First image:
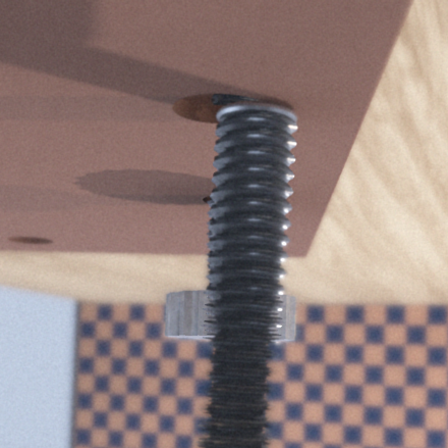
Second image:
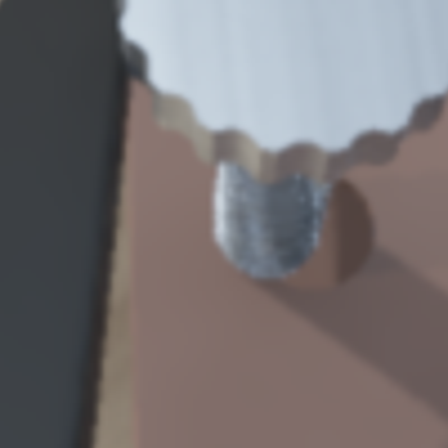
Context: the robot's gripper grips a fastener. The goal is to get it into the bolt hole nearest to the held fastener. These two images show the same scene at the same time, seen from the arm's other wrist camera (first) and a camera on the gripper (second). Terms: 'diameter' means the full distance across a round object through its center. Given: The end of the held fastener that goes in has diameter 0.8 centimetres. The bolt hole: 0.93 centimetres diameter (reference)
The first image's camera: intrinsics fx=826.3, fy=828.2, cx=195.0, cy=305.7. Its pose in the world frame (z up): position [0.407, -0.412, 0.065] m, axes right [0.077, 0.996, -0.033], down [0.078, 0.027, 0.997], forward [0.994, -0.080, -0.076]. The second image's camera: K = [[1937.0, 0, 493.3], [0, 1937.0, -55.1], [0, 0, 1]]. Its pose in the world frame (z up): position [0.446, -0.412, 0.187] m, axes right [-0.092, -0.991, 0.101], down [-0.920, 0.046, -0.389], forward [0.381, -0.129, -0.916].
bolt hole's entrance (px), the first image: [220, 109]
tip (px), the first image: [257, 113]
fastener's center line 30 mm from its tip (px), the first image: [235, 429]
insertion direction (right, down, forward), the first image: [0.03, -1.00, 0.08]
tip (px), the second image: [268, 229]
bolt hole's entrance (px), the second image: [315, 230]
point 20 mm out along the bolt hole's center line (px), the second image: [320, 154]
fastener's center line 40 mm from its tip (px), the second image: [292, 55]
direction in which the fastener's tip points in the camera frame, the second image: [-0.14, 0.38, 0.91]
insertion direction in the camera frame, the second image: [-0.10, 0.39, 0.92]
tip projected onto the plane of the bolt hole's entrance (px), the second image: [268, 230]
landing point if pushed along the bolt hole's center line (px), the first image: [257, 110]
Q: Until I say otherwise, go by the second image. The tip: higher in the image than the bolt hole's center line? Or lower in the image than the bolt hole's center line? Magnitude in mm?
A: 0 mm
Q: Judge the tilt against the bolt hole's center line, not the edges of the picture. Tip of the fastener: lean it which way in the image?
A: Right
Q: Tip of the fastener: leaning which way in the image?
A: Left
